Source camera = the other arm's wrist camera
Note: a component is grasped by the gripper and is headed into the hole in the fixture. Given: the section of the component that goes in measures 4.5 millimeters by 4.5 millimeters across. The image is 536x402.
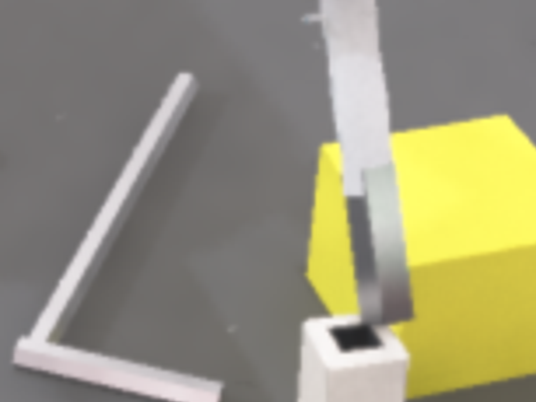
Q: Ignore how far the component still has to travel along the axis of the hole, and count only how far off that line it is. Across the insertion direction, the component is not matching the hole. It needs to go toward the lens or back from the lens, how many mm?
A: Toward the lens, 1.6 mm.
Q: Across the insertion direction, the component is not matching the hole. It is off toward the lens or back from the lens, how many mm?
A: Back from the lens, 1.6 mm.
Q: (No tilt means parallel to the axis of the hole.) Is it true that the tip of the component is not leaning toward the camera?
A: No
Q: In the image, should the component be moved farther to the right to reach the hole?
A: No
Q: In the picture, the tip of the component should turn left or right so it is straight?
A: left
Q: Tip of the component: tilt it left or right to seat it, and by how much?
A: Left by 12°
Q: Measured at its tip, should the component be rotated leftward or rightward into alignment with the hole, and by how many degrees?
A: Leftward, 12°
